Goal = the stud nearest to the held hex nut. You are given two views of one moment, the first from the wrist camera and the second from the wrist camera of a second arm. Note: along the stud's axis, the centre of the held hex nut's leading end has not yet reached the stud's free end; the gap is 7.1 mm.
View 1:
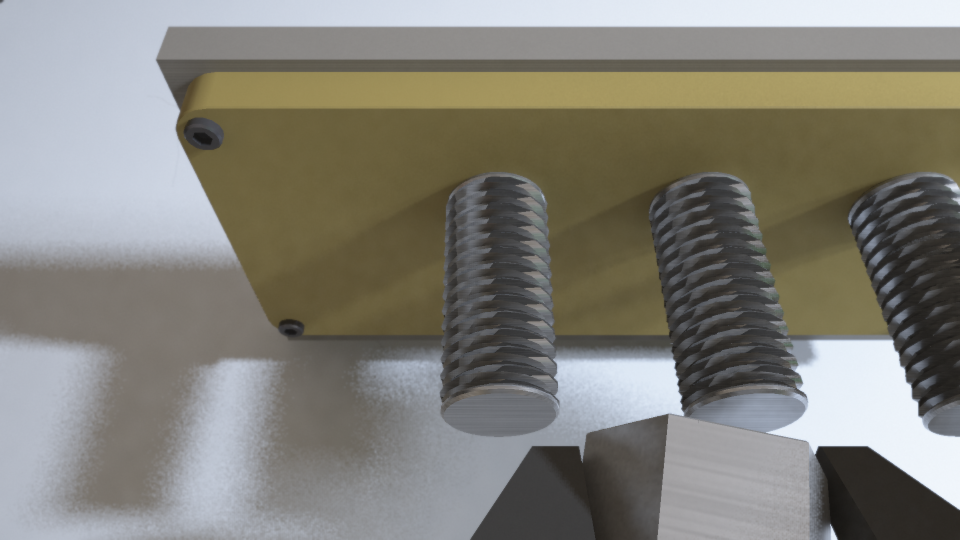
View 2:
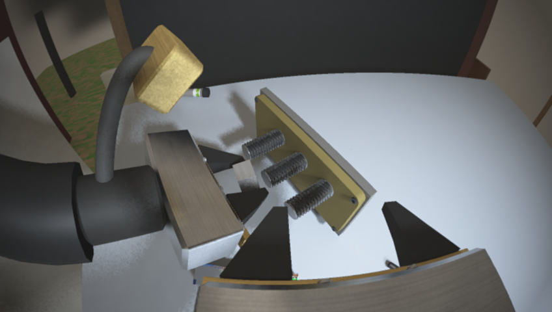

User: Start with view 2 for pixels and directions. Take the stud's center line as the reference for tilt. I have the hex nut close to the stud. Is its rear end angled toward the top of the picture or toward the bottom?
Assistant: Top

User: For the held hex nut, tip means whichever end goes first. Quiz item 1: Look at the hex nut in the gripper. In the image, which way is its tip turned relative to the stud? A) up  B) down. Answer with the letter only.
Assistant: B

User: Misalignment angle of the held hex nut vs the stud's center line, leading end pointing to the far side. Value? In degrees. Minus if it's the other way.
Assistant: -10.4

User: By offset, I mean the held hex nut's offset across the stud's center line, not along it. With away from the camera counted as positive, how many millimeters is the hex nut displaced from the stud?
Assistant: 2.8 mm

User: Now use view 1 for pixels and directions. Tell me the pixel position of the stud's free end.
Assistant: (745, 416)

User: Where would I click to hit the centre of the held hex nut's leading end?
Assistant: (705, 456)

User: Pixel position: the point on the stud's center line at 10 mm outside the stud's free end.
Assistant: (759, 478)

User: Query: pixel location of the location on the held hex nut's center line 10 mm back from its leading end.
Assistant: (701, 523)

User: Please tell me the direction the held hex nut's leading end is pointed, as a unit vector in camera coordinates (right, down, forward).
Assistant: [0.21, -0.86, 0.47]

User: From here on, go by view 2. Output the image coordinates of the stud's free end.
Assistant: (265, 179)

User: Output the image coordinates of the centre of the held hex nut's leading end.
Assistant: (255, 176)

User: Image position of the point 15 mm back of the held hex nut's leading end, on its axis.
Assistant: (240, 181)

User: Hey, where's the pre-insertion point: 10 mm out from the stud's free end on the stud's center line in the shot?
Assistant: (256, 184)

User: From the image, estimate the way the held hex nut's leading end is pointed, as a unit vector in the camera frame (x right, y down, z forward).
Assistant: [0.93, -0.32, 0.18]

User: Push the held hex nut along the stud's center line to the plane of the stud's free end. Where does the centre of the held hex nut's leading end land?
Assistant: (261, 172)

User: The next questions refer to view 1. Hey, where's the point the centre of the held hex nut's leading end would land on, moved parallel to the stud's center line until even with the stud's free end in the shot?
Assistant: (698, 413)
